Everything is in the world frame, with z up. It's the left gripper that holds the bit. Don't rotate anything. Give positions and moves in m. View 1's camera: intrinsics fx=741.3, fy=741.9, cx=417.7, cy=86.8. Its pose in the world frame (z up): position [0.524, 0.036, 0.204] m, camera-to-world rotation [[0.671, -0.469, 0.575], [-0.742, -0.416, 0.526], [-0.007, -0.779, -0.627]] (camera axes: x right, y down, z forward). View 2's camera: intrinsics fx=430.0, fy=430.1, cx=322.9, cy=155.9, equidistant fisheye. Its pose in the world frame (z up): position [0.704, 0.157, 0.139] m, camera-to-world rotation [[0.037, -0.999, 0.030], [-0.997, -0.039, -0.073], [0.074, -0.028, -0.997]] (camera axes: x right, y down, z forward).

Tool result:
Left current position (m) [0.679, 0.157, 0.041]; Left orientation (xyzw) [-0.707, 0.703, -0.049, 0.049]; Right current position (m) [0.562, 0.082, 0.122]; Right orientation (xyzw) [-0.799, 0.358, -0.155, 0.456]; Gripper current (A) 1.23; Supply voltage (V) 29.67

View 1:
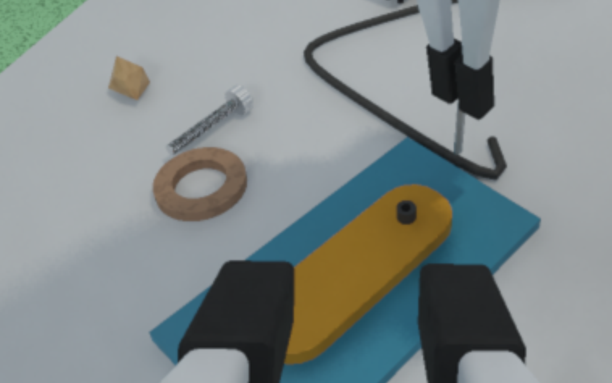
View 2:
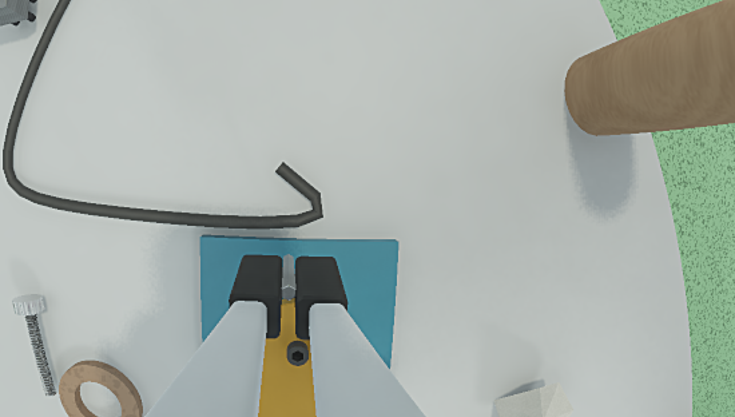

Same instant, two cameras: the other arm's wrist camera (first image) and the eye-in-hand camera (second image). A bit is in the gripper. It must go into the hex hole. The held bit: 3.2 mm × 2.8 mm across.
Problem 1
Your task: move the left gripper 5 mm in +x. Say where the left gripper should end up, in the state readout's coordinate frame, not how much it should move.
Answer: [0.684, 0.157, 0.041]
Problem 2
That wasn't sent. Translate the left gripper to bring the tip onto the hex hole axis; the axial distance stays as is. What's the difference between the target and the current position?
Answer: [-0.031, -0.003, 0.000]
